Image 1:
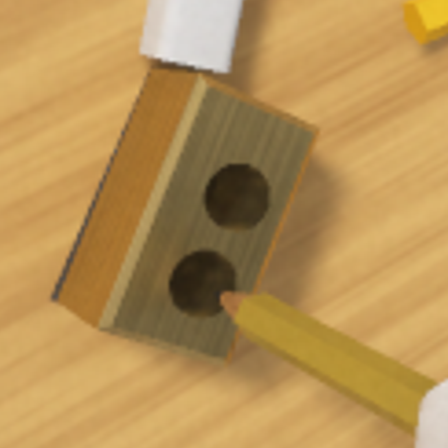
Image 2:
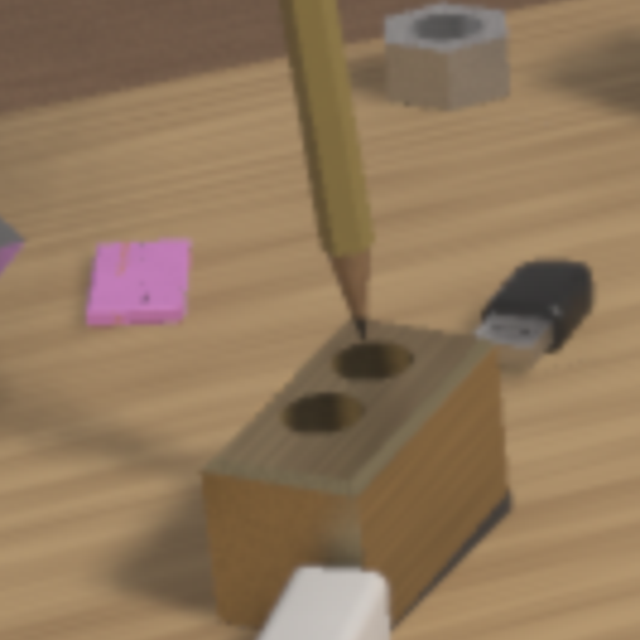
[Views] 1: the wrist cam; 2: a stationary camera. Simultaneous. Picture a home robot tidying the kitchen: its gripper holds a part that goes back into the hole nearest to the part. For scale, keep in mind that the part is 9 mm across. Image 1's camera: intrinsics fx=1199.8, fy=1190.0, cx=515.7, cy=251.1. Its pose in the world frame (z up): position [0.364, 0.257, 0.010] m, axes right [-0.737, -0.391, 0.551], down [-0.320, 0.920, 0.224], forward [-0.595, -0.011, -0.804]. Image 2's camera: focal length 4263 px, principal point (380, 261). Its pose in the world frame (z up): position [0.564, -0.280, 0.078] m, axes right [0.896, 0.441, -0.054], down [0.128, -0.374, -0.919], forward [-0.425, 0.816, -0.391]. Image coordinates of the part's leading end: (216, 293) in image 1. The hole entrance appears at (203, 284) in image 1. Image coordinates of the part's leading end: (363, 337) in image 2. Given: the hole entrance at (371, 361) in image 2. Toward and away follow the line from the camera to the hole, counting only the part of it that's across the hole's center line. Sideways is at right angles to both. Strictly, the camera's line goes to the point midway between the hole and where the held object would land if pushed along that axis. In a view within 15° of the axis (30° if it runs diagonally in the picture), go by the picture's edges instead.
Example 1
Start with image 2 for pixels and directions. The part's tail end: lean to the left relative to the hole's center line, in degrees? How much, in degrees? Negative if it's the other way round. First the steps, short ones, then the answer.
Leading end at (363, 337)
50 mm back along its center line: (315, 51)
If it were straight, that would be at (335, 57)
The difference has a component of 19.1 px to the left
At about 6.28 px/mm, that's 19.1 / 6.28 = 3.0 mm
Its tail end leans asin(3.0 / 50) = 3° that way, so its leading end points to the right
=> 3
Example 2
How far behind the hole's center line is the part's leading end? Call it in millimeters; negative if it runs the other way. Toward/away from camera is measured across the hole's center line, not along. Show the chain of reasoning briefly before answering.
Image 2: leading end at (363, 337), hole at (371, 361)
Image 1: leading end at (216, 293), hole at (203, 284)
Let g be the gap along the axis, d the offset away from image 2's camera, and s the offset to the right in image 2
s ≈ -1.0 mm
In image 2 it looks 3.9 mm out along the axis: 0.88 g + 0.47 d = 3.9
In image 1 it looks 0.5 mm across the axis (down is positive): 0.82 d + 0.58 s = 0.5
Solving: g = 3.7 mm, d = 1.3 mm
=> 1.3
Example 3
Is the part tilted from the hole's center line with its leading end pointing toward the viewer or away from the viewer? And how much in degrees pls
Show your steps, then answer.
If it were straight, the part would be seen about 62° from end-on
It's seen about 67° from end-on
Its tail end leans 67 - 62 = 5° away from the viewer, so its leading end points toward the viewer
=> Toward, 5 deg
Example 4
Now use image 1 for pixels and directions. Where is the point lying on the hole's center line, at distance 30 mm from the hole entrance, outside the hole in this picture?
(266, 314)
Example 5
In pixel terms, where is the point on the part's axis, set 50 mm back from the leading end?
(352, 369)
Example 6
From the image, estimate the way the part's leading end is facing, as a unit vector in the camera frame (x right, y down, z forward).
[-0.63, -0.22, 0.75]
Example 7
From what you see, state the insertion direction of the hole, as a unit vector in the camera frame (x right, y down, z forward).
[-0.58, -0.16, 0.80]
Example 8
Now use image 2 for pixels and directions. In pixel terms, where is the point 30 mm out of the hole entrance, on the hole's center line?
(355, 196)
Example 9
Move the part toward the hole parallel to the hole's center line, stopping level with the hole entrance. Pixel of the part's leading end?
(365, 357)
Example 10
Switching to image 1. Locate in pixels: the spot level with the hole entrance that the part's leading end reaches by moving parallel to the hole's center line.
(209, 290)
